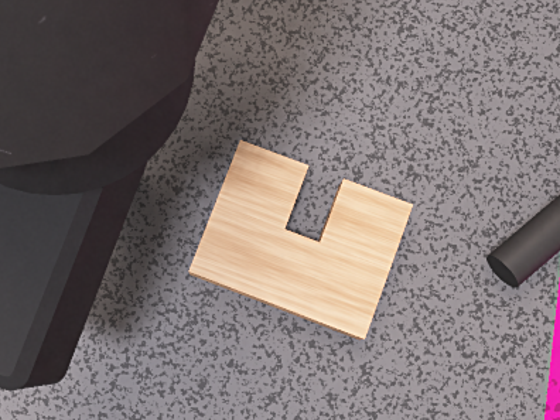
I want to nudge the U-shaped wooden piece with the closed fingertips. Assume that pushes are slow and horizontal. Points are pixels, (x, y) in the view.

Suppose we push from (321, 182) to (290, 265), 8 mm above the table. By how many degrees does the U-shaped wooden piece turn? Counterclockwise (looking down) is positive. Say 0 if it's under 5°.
0
